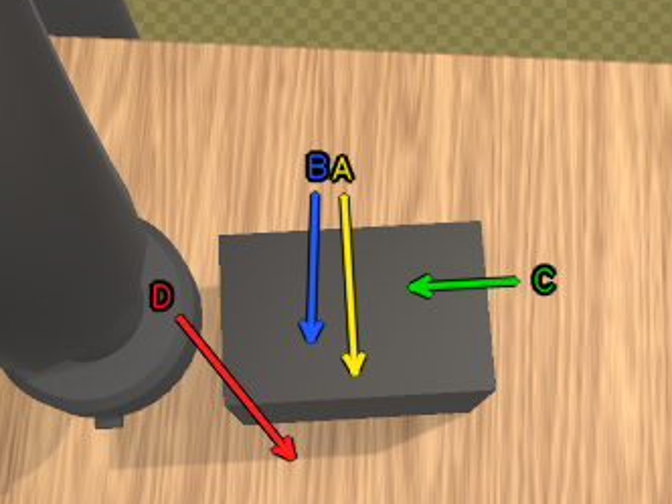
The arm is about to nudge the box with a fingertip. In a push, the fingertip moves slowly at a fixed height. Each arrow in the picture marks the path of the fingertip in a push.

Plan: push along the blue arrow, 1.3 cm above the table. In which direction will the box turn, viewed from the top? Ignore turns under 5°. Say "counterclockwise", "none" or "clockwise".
counterclockwise
